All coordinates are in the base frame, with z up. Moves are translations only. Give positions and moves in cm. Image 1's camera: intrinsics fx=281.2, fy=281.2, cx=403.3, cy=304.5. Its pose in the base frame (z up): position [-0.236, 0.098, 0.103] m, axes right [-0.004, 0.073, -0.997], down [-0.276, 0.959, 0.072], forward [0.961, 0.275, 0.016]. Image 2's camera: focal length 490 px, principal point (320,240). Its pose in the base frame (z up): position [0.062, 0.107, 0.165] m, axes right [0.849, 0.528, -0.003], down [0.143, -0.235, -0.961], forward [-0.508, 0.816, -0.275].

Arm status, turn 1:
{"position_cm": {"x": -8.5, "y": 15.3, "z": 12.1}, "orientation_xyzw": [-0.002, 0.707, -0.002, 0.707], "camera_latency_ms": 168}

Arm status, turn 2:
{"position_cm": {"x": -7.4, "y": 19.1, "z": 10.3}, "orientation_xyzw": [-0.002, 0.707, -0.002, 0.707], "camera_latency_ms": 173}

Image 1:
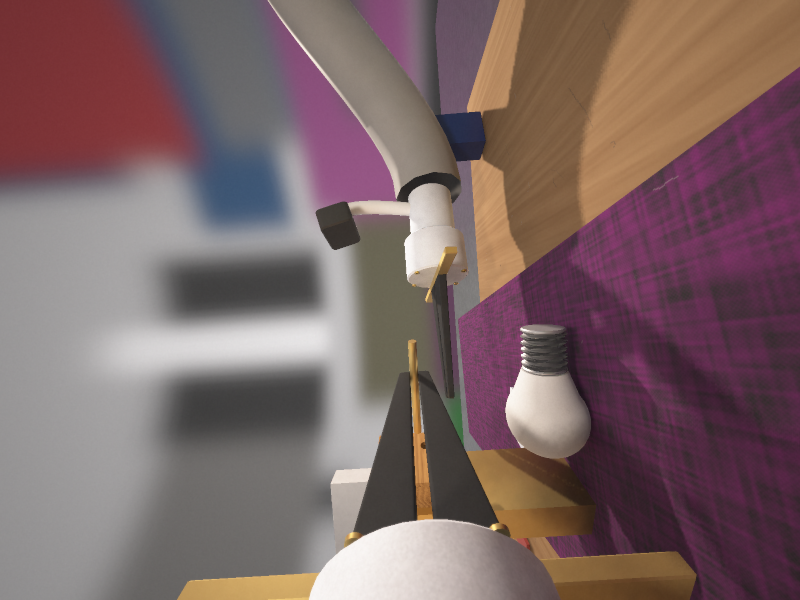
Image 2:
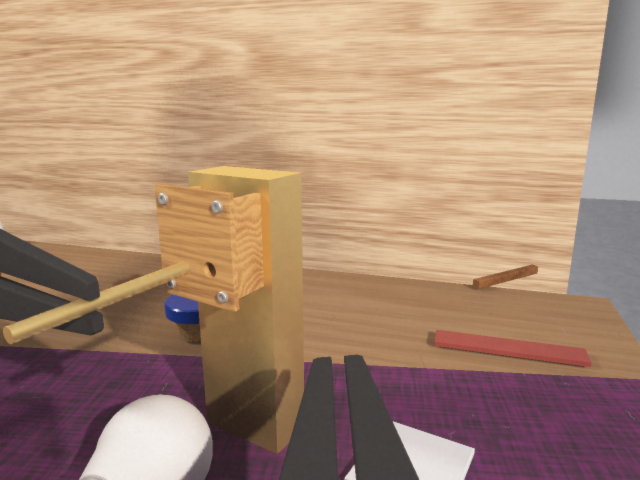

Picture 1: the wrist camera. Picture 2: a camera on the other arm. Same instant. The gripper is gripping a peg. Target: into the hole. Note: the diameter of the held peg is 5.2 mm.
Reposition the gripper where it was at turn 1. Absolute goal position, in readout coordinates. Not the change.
{"x": -8.5, "y": 15.3, "z": 12.1}

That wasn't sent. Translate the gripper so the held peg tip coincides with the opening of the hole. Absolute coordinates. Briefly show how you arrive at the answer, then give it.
Now at {"x": -7.4, "y": 19.1, "z": 10.3}
Move by {"x": 0.0, "y": 1.2, "z": -0.5}
x: -7.4 + 0.0 = -7.4
y: 19.1 + 1.2 = 20.3
z: 10.3 - 0.5 = 9.8
Final answer: {"x": -7.4, "y": 20.3, "z": 9.8}

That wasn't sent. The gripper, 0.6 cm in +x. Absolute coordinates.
{"x": -6.8, "y": 19.1, "z": 10.3}
